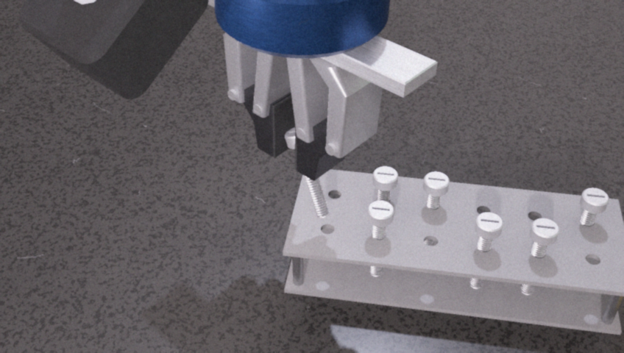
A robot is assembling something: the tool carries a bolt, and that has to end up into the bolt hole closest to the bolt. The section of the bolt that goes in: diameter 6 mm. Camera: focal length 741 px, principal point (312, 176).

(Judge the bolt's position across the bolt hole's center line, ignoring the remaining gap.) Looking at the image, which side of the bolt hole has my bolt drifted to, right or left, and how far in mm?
Left, 1.8 mm
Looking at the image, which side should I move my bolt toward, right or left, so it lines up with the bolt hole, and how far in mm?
Right, 1.8 mm
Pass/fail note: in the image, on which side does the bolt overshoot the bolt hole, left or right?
Left
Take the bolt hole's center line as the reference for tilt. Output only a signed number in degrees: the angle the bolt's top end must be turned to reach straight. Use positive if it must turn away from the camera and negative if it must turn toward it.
-15
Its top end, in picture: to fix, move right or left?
right
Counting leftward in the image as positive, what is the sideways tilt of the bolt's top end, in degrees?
16°
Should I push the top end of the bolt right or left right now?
Right
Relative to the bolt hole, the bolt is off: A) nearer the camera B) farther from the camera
A
